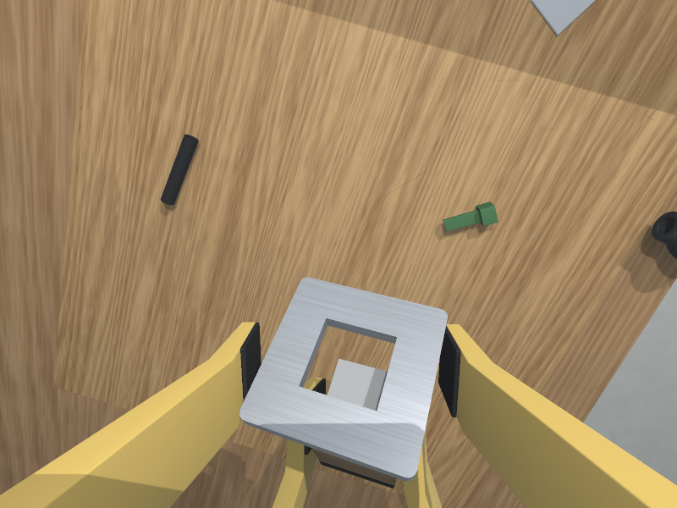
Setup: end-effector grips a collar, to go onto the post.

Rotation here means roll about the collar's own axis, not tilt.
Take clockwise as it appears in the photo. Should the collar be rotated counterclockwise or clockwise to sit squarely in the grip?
counterclockwise
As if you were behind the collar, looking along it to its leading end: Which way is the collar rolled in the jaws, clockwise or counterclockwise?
clockwise
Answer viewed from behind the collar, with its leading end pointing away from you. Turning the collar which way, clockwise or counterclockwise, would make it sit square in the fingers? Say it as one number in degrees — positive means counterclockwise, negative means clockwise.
18
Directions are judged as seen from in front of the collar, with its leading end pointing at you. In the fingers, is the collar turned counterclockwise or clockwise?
counterclockwise
